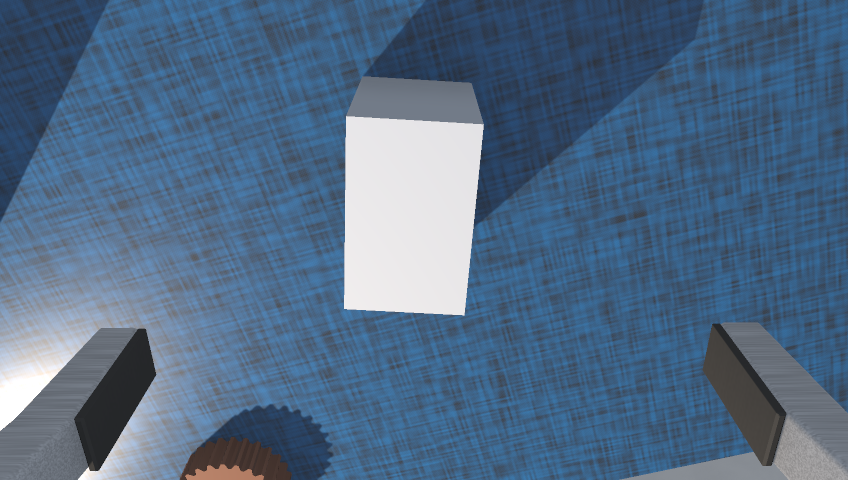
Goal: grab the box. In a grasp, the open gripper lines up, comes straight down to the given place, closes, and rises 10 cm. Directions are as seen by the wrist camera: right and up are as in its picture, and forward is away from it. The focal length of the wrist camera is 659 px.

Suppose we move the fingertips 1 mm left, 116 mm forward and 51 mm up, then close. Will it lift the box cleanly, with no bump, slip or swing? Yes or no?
Yes

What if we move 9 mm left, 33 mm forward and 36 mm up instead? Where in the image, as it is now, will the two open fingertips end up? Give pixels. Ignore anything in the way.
[171, 178] and [607, 173]

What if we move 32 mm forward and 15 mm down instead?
[208, 391] and [647, 388]

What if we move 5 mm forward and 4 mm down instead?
[161, 369] and [696, 364]

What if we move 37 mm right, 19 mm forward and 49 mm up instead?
[356, 109] and [837, 104]
